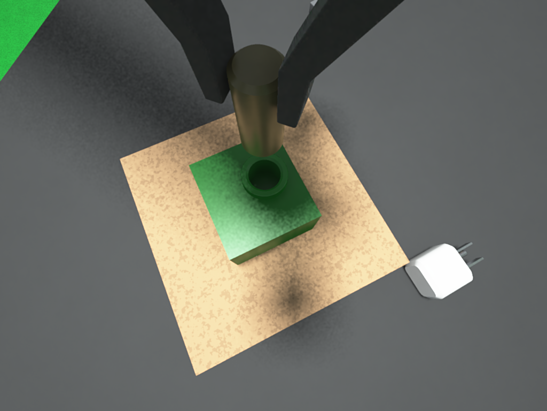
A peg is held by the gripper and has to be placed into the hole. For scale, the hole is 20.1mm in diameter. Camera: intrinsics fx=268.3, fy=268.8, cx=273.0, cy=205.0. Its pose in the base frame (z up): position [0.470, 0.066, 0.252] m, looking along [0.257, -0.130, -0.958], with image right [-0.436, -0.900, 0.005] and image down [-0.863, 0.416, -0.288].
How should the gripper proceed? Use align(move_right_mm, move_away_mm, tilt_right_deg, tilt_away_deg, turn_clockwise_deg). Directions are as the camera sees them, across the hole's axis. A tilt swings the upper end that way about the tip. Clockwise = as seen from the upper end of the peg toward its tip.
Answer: align(0.0, 0.0, 0, 0, 0)

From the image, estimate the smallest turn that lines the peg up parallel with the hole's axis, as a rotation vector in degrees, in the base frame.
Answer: [0, 0, 0]

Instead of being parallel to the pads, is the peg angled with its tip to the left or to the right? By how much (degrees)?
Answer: 0.4 degrees left

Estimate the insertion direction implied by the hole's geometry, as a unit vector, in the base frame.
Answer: [0.00, 0.00, -1.00]

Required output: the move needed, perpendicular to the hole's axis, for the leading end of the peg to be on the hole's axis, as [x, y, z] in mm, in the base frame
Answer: [0.0, 0.0, 0.0]

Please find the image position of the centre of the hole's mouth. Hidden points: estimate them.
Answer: [264, 173]

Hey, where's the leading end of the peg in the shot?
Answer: [262, 139]

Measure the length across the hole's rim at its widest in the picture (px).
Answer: 33

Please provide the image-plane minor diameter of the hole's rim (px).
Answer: 30

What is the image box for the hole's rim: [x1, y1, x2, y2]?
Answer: [248, 158, 280, 189]

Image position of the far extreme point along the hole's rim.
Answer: [263, 158]

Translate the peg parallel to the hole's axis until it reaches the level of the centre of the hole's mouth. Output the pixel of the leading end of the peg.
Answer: [264, 173]

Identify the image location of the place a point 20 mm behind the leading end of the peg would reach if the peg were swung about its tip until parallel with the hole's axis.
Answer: [260, 113]

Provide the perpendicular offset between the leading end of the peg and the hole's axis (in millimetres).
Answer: 0.0
